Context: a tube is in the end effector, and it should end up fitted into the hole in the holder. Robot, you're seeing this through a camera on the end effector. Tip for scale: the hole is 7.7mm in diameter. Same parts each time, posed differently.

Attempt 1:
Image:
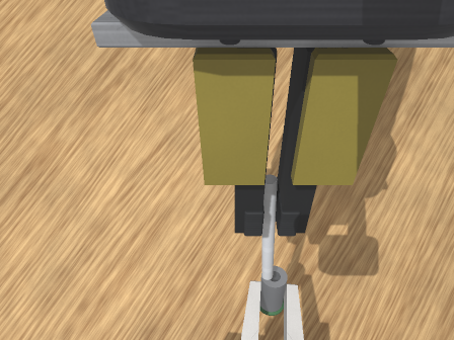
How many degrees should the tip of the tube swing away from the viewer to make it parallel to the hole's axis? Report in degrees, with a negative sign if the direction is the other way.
-1

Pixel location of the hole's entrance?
[274, 276]

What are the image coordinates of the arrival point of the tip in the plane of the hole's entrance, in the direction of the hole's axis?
[266, 279]

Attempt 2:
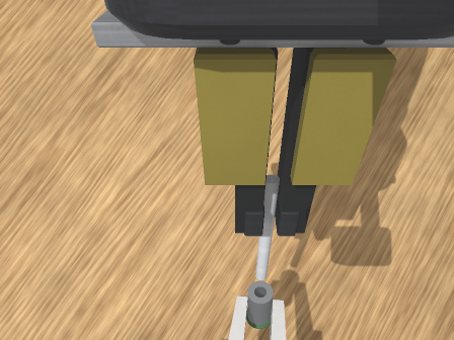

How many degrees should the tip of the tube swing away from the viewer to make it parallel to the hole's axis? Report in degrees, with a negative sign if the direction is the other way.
1

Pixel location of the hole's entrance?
[260, 292]

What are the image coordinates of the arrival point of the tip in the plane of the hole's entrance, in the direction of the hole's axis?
[260, 287]

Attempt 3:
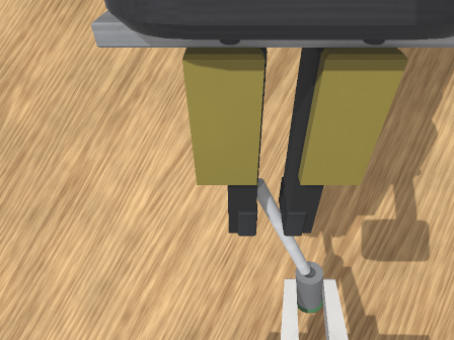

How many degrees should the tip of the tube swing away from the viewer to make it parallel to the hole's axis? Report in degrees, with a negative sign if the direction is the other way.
-3

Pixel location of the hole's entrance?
[309, 272]

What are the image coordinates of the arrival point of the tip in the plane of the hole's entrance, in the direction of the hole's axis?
[305, 271]

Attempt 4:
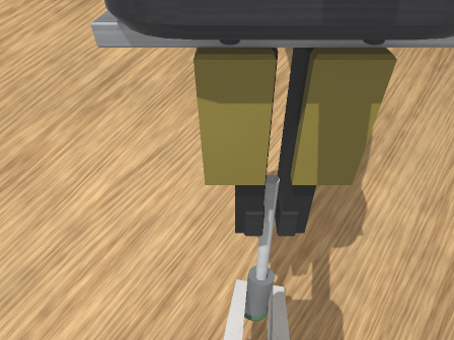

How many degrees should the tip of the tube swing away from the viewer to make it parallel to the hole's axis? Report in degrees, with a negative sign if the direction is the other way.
-10

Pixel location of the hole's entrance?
[261, 274]

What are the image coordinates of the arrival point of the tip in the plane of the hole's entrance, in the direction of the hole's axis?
[261, 276]

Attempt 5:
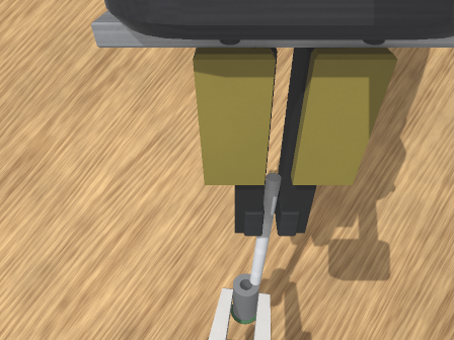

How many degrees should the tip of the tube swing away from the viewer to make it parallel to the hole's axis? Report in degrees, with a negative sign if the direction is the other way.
4

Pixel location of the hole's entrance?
[246, 284]

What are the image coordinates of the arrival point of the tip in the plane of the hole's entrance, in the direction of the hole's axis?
[255, 284]

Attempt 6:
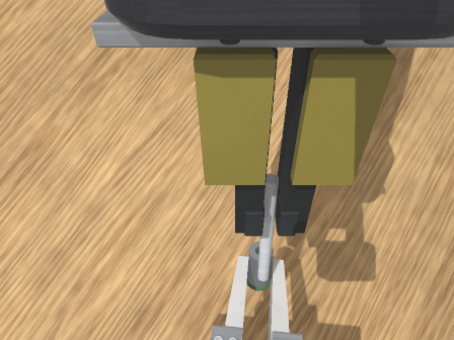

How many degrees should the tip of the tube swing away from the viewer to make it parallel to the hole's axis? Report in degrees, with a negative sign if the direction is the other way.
0

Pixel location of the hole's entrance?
[261, 250]

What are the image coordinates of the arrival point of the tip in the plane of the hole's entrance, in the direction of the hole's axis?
[263, 276]

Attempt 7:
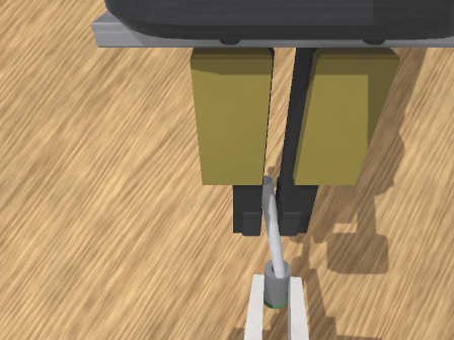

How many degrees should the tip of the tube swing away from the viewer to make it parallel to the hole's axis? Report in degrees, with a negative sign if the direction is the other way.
-2

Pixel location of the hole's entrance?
[277, 268]

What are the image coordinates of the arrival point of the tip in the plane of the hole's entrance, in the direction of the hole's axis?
[279, 274]

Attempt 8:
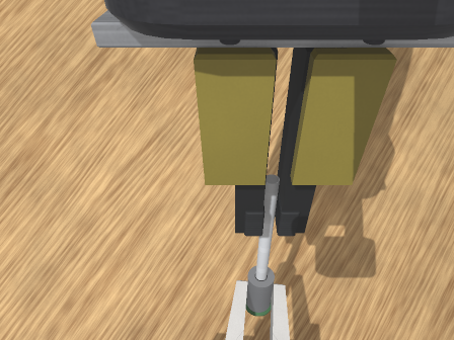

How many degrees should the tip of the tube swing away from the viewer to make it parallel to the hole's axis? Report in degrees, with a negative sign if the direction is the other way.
0

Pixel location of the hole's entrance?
[261, 275]

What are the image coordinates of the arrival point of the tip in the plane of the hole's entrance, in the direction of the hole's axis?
[261, 275]
